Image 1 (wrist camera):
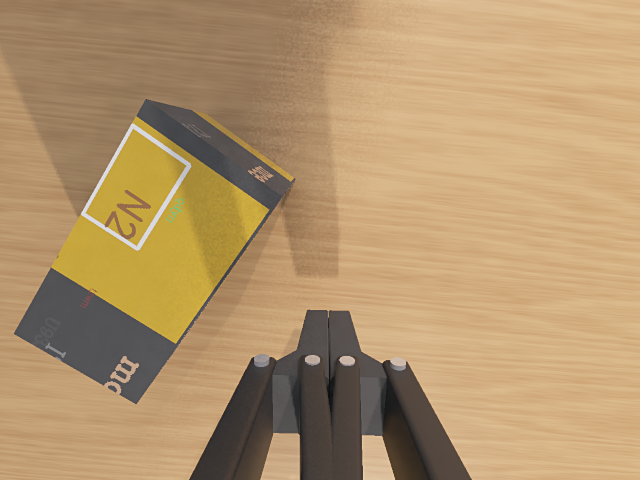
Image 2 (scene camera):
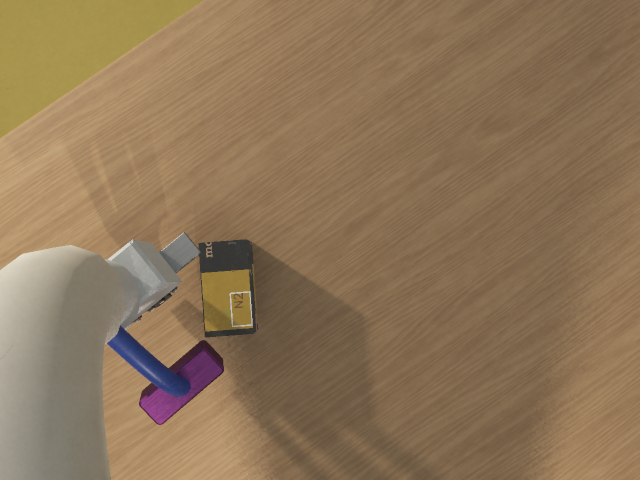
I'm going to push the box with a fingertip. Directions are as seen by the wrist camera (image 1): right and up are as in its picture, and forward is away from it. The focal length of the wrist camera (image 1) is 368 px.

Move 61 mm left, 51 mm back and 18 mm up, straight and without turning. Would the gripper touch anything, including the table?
Yes.

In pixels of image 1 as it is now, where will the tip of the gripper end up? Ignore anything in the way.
(107, 314)
